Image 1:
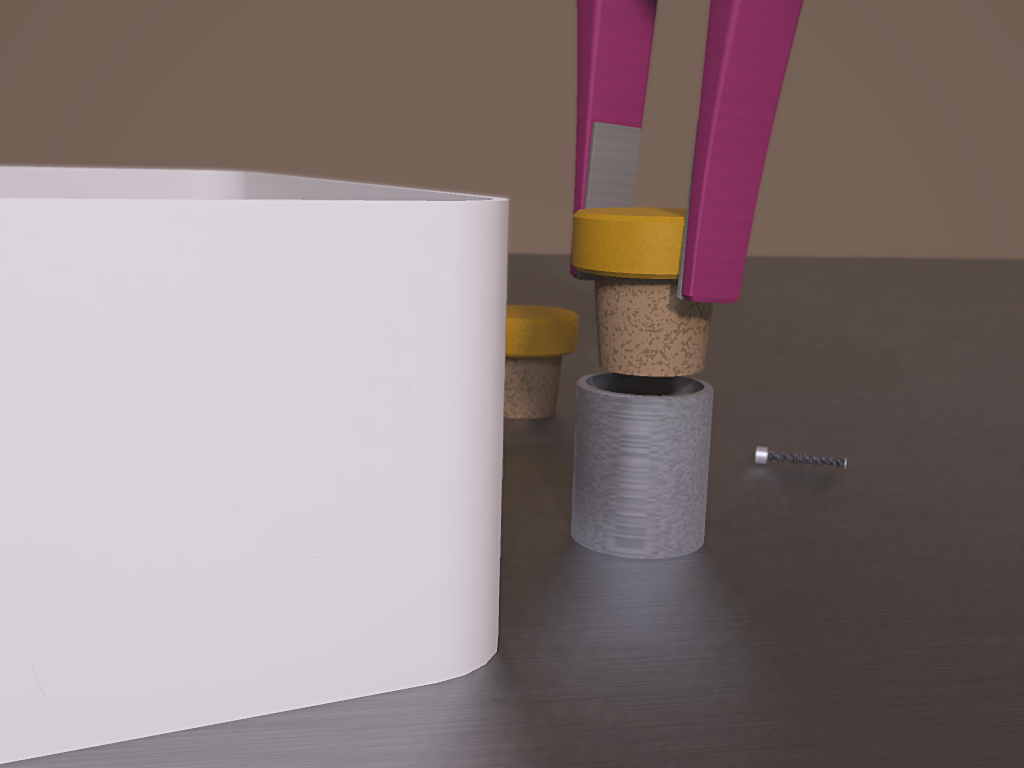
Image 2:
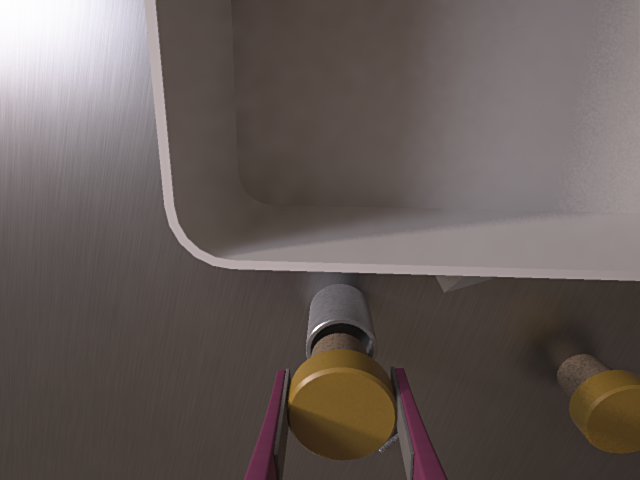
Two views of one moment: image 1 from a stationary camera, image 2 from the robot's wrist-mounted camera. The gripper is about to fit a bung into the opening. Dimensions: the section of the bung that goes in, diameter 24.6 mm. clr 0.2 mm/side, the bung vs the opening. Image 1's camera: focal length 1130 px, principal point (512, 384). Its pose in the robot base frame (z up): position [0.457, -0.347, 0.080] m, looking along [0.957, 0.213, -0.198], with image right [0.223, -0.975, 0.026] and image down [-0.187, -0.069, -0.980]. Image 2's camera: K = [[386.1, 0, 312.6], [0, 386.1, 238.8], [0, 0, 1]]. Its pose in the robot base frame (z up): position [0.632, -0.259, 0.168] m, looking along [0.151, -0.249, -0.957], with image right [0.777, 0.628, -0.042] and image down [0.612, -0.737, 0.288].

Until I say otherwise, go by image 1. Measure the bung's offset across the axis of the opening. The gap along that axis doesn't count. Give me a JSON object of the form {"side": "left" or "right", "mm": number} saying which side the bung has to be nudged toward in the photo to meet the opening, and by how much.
{"side": "left", "mm": 1.2}
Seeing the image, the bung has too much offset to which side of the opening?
The right
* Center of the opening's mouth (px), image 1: (644, 383)
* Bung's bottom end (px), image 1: (651, 366)
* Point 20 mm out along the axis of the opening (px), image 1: (649, 288)
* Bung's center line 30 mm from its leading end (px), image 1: (656, 221)
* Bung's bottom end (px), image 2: (339, 358)
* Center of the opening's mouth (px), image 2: (341, 351)
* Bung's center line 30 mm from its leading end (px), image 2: (341, 413)
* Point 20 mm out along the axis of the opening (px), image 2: (343, 383)
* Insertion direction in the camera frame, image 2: [0.04, -0.29, 0.96]
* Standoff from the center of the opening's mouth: 3.8 mm
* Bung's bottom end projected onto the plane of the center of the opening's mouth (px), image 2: (339, 352)
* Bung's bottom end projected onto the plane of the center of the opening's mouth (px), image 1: (650, 384)
